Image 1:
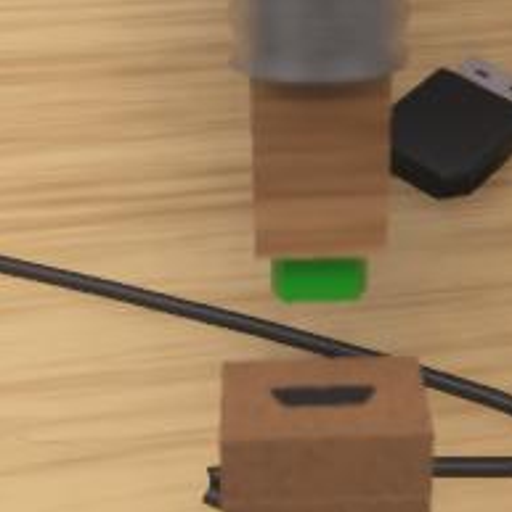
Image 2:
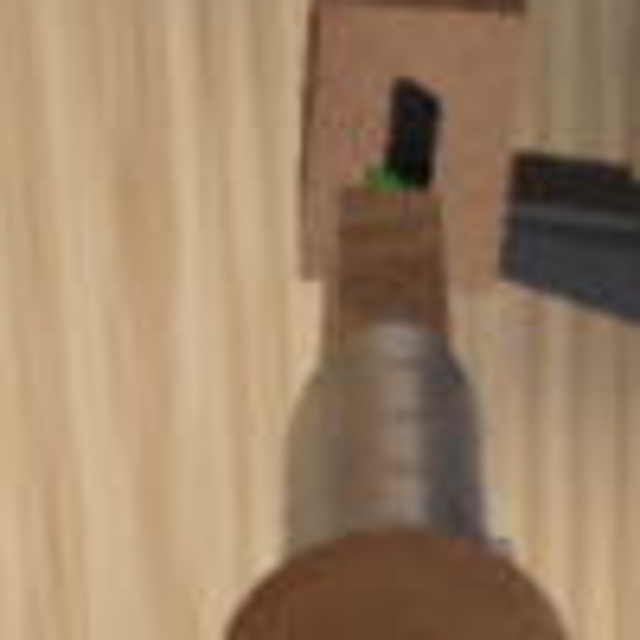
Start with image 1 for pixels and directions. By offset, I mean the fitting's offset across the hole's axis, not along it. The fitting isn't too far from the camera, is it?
Yes, it is.
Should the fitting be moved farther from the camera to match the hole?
No
